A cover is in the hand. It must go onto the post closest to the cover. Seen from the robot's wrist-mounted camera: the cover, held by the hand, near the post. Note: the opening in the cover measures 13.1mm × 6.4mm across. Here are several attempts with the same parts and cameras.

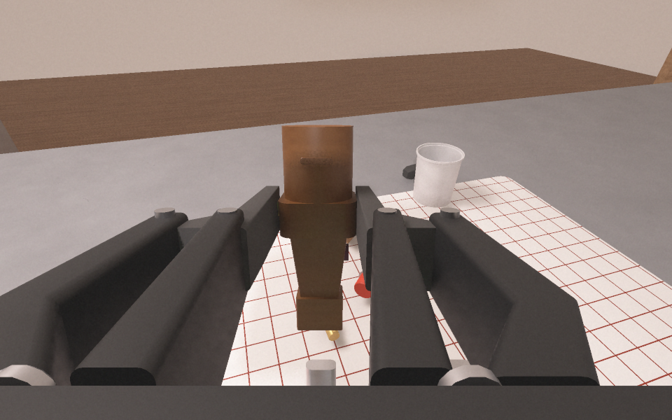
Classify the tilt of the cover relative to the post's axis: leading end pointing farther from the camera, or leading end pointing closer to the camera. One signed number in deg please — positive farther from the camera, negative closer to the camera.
0.0
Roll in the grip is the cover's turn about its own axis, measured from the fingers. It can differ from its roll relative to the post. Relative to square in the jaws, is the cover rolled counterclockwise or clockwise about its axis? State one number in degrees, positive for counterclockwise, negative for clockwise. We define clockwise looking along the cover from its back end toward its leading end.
0.0
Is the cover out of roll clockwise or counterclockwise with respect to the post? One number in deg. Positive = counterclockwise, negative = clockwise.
0.0
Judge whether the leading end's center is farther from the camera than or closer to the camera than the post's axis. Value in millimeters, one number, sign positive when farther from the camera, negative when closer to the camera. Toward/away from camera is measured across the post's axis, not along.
0.0
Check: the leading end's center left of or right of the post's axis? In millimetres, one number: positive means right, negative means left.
0.0
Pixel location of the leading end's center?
[320, 322]
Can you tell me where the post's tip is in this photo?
[321, 364]
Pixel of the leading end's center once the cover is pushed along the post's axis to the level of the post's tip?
[321, 364]
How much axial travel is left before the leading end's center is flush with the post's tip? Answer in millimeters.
20.3 mm

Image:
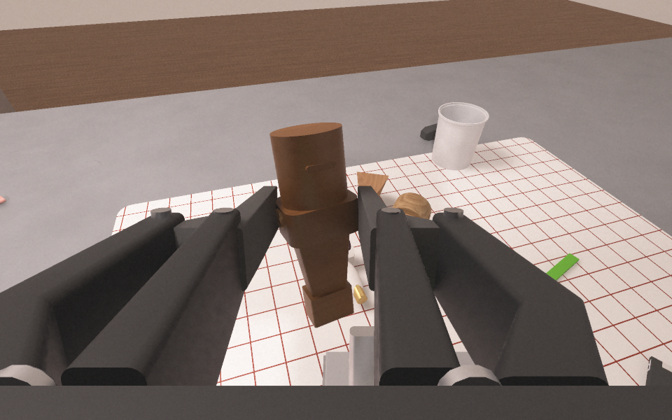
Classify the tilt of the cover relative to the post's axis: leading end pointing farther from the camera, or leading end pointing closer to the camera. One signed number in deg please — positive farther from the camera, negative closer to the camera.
1.1
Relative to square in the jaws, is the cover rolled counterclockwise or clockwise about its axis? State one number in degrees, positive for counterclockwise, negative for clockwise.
24.9
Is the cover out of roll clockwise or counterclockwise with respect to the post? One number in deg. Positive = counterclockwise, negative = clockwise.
24.8
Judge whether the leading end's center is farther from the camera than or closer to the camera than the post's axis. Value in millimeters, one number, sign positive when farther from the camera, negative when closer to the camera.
0.0
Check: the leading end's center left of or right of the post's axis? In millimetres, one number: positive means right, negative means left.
-14.8
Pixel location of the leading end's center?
[330, 313]
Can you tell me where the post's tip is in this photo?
[364, 331]
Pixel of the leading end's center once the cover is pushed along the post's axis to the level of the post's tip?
[330, 329]
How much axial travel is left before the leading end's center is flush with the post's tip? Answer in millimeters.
9.1 mm

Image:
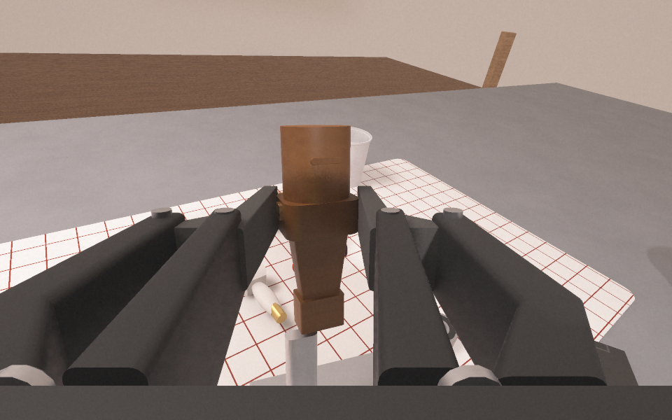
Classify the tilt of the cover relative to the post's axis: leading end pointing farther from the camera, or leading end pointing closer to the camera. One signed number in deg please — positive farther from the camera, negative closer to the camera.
0.3
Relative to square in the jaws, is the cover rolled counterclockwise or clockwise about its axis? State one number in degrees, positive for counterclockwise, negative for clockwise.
21.7
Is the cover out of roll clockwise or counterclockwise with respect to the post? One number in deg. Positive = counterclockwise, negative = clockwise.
1.7
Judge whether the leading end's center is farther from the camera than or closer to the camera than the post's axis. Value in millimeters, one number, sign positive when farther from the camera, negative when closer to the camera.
3.9
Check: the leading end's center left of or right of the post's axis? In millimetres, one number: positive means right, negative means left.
7.1
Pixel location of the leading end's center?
[318, 322]
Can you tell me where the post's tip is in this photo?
[301, 333]
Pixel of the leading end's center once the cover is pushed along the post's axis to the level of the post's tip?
[318, 326]
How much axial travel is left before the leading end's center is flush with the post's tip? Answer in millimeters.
1.9 mm
